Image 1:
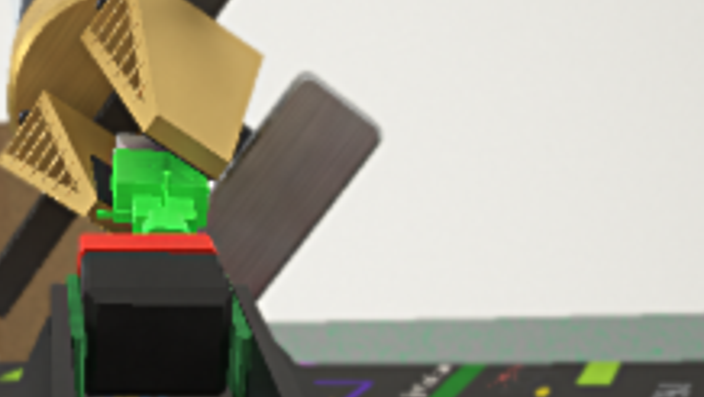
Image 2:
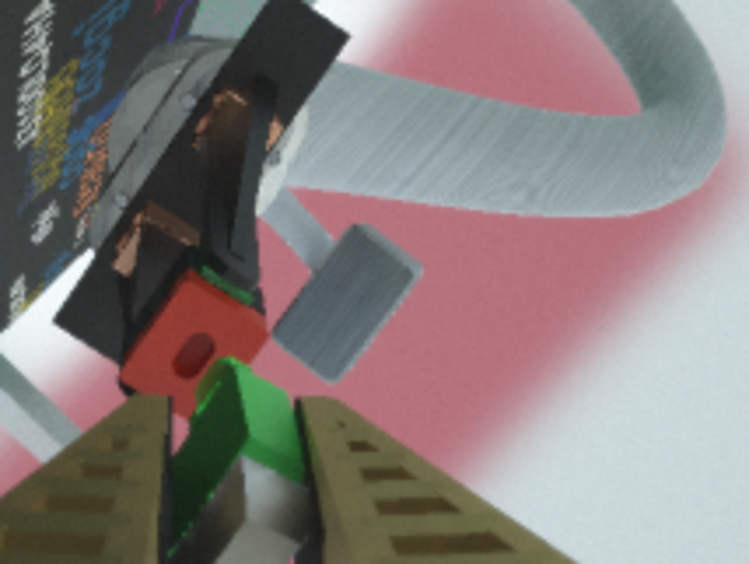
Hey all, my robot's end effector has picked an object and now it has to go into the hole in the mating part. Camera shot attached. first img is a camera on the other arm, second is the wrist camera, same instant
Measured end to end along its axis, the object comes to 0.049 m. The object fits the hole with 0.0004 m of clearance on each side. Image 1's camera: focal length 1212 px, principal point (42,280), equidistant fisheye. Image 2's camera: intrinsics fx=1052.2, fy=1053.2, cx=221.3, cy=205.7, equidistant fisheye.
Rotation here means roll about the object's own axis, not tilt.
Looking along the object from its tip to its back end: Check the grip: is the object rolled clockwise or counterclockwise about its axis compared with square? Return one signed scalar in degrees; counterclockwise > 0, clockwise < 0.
30
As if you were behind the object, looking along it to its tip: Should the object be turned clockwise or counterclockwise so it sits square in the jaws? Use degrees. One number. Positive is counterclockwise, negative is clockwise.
30
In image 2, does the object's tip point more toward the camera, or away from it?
Away
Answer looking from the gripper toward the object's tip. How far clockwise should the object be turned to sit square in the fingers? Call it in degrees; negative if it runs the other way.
-30
